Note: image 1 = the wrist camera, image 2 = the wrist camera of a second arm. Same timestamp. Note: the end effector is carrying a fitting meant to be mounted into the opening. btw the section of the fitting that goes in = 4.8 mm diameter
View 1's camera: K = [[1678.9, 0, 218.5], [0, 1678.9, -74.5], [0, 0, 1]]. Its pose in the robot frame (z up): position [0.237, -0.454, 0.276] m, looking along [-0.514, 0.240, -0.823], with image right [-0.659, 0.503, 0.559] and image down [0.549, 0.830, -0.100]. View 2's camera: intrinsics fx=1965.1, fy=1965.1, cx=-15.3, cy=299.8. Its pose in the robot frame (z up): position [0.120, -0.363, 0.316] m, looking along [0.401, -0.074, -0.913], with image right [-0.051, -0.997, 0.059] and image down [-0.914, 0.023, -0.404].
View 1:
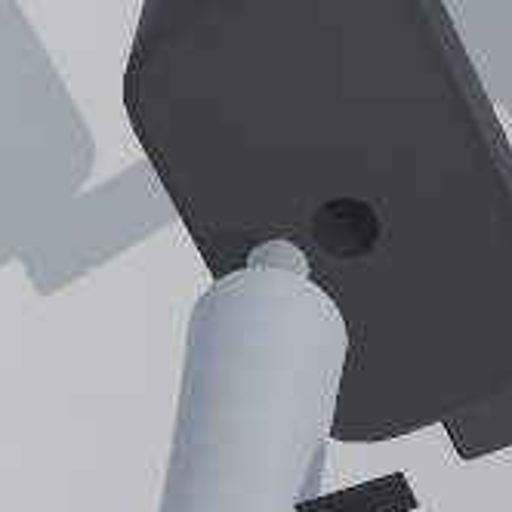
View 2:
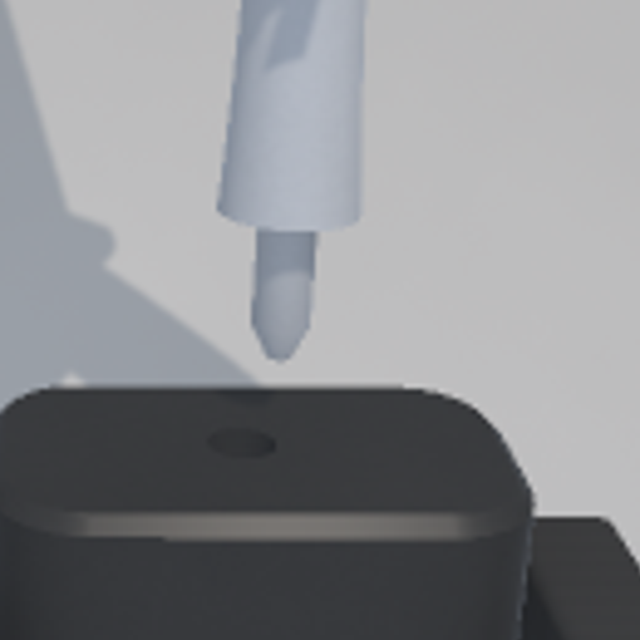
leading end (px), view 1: (280, 250)
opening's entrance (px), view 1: (345, 228)
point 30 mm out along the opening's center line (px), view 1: (355, 449)
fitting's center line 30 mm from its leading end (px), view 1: (240, 495)
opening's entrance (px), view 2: (241, 443)
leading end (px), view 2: (278, 356)
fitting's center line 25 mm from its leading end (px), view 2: (299, 56)
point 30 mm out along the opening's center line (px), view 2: (264, 87)
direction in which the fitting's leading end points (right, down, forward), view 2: [-0.02, 0.95, 0.32]
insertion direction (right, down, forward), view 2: [-0.01, 0.92, 0.38]
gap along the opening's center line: 0.0058 m
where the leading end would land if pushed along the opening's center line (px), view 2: (273, 420)
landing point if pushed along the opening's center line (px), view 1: (282, 215)

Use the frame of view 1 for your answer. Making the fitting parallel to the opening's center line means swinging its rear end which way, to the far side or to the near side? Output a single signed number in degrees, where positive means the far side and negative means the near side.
-1.0

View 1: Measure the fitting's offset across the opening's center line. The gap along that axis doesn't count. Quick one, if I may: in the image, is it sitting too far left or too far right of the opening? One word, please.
left

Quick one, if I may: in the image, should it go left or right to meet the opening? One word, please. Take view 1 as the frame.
right

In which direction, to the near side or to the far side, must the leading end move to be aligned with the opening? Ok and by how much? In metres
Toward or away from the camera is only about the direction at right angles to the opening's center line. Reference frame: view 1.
far side, 0.0011 m

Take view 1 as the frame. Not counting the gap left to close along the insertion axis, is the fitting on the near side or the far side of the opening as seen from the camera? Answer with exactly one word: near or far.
near

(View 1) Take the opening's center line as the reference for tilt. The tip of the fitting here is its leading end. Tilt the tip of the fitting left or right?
Left

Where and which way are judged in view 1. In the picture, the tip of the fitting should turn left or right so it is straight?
left
